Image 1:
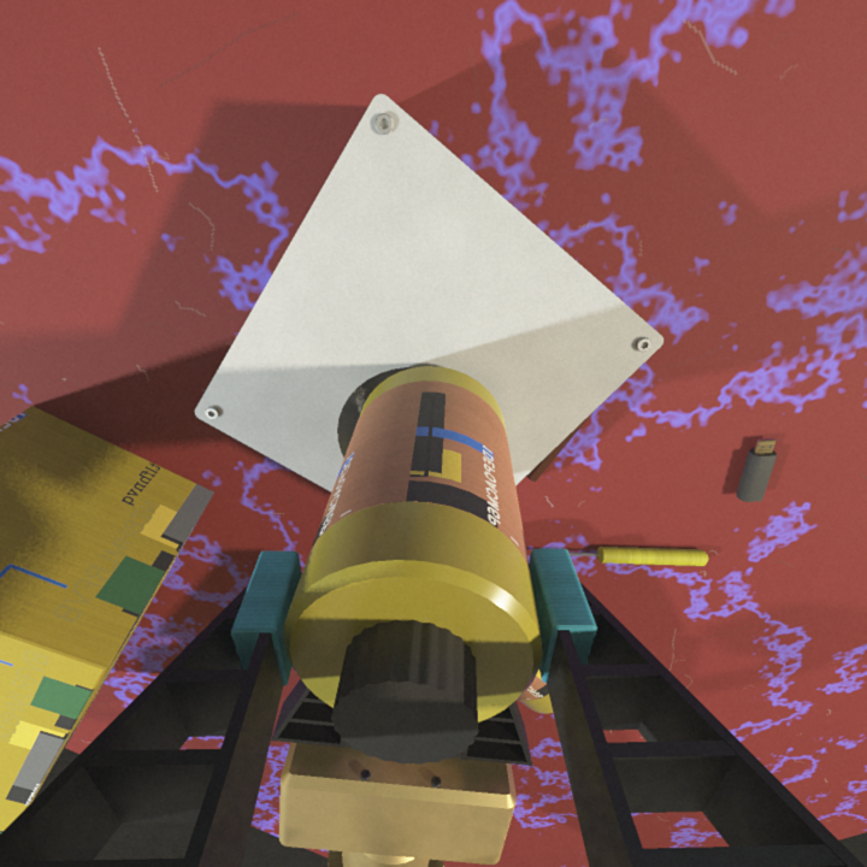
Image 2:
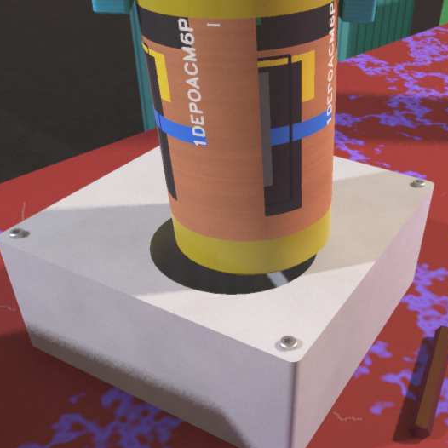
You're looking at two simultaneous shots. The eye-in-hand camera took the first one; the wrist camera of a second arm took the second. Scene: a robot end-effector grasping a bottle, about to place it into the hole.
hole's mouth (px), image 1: (413, 437)
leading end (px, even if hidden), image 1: (431, 431)
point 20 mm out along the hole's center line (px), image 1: (411, 468)
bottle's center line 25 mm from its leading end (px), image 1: (428, 471)
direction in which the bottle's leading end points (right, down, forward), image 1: [0.06, -0.50, 0.87]
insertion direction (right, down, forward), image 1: [0.00, -0.50, 0.87]
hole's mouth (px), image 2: (234, 243)
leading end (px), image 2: (253, 232)
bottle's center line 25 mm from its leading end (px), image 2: (249, 164)
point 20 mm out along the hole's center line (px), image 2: (233, 189)
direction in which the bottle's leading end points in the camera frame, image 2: [0.01, 0.77, 0.64]
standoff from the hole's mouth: 1 mm
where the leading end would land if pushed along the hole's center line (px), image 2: (253, 236)
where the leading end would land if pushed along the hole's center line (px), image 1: (431, 429)
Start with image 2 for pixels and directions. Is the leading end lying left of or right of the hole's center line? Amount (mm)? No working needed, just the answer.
6 mm right
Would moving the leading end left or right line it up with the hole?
left
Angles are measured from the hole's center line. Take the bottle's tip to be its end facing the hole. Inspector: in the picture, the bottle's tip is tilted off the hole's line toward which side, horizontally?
Right
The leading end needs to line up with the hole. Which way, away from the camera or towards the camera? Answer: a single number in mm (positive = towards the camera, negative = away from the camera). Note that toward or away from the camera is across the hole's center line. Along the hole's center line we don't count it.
4
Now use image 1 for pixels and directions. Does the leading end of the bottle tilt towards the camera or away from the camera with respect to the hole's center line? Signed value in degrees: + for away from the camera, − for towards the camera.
0.1
